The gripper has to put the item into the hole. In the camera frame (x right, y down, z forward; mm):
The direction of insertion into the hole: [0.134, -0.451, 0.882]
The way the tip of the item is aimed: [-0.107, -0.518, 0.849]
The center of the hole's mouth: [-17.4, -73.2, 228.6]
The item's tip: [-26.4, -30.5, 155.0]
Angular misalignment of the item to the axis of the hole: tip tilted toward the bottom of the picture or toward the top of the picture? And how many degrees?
4 degrees up
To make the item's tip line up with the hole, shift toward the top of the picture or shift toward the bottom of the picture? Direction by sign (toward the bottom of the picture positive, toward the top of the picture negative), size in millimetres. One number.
-5
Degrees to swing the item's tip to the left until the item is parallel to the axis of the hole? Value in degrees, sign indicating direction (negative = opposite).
-14
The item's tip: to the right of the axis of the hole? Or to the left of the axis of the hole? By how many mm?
3 mm right
